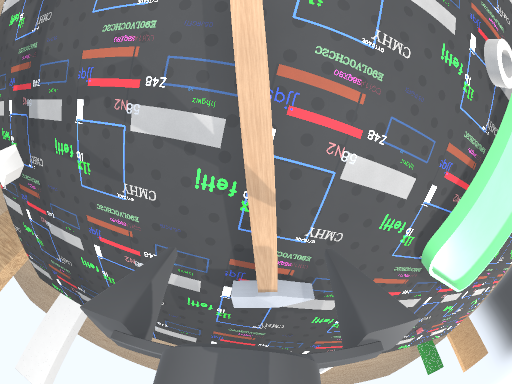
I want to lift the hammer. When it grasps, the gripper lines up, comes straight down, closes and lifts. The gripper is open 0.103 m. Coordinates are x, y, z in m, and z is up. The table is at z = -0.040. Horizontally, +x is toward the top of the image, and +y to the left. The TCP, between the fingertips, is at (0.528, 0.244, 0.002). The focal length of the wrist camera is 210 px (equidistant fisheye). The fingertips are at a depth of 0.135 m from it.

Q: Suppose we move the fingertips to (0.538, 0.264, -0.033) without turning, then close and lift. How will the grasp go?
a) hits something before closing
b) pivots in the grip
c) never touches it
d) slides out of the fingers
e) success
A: b
